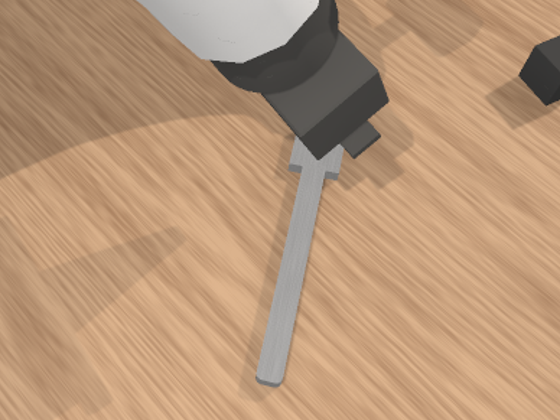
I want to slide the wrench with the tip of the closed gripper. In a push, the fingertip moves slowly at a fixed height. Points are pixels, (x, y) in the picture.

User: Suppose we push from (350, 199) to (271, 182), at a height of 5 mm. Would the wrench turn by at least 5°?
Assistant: Yes.
